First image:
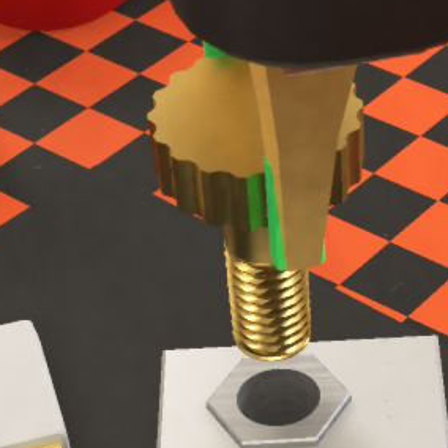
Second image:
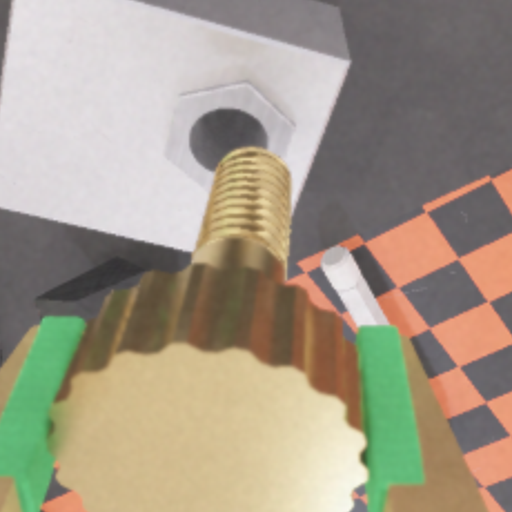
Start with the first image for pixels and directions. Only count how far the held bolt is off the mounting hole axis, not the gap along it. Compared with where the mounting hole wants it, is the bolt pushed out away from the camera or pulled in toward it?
Pushed out
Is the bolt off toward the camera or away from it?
away
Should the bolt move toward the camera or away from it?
toward
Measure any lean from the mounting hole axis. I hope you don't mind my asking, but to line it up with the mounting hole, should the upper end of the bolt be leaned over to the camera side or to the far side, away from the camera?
Far side
